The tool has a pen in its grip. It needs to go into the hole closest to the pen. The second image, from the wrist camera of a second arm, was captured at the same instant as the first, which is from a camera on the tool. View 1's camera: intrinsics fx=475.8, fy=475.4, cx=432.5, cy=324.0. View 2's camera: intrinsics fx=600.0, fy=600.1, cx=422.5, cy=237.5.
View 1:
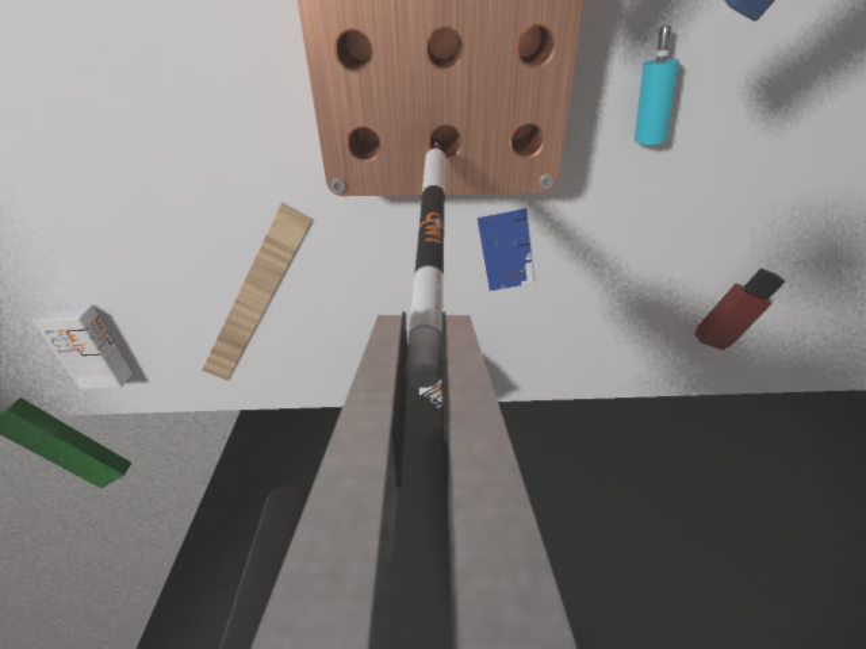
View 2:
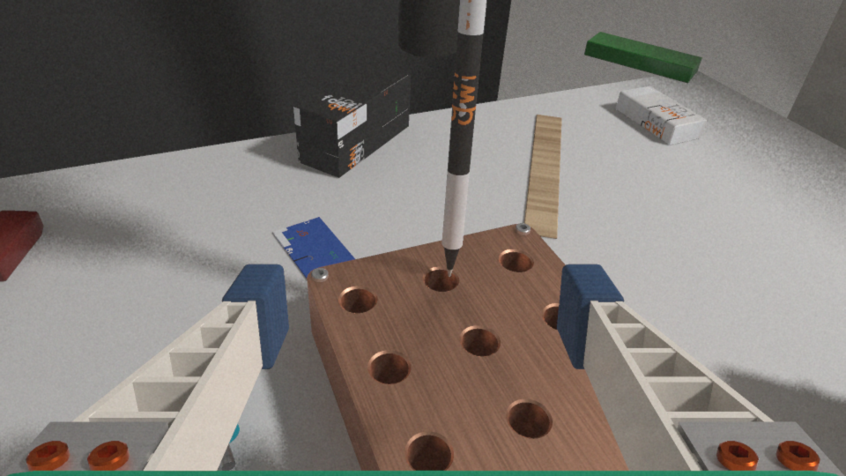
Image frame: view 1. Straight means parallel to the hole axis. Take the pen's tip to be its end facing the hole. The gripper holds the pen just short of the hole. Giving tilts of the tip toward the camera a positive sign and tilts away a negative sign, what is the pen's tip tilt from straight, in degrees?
+5°

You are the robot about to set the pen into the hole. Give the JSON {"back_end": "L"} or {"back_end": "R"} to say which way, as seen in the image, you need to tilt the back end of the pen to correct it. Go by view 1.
{"back_end": "R"}

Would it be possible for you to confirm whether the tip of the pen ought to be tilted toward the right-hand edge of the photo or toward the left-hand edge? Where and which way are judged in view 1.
It ought to be tilted toward the left-hand edge.

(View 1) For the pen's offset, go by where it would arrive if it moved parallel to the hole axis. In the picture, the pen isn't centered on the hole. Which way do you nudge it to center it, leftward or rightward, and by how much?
Rightward, 4 mm
